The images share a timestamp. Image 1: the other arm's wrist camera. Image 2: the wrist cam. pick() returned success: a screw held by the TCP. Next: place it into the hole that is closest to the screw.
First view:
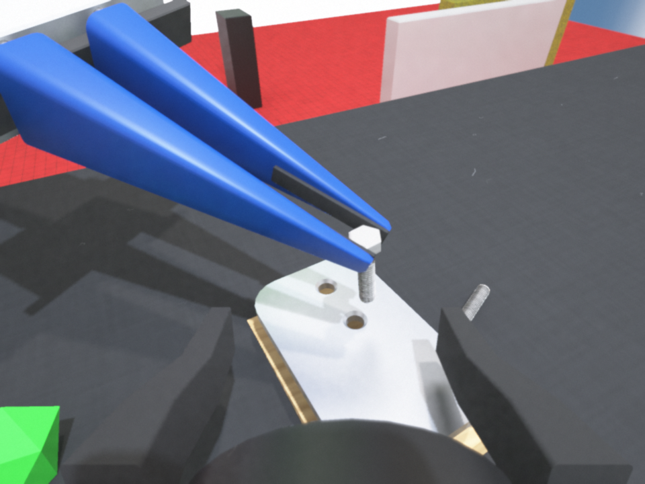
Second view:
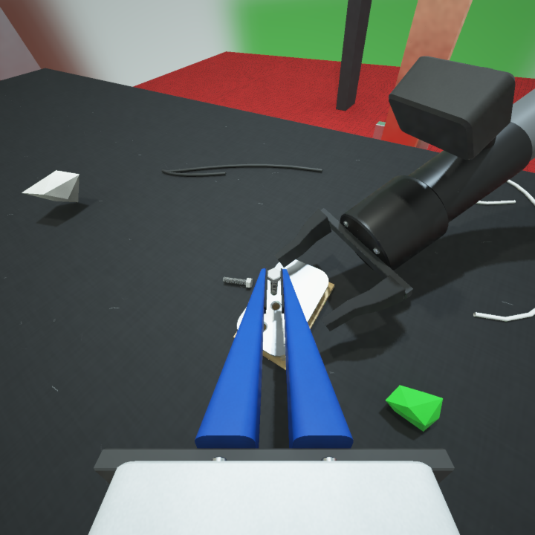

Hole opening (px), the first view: (355, 319)
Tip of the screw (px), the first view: (367, 297)
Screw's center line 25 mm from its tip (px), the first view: (365, 246)
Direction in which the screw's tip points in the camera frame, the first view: [0.11, 0.73, 0.68]
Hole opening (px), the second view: (275, 305)
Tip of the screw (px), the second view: (274, 292)
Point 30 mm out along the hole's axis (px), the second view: (271, 288)
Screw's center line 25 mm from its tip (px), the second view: (274, 276)
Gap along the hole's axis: 14.5 mm
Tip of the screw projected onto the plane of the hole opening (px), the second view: (275, 300)
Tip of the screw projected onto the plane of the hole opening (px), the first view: (366, 324)

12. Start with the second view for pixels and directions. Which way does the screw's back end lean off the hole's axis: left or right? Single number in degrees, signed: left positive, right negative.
-6

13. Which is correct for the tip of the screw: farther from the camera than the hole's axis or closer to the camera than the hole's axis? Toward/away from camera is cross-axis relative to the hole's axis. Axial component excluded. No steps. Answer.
Farther

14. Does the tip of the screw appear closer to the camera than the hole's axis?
No

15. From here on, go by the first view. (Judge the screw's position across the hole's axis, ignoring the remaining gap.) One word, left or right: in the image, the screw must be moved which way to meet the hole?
left

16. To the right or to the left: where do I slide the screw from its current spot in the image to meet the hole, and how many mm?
To the left, 4.4 mm
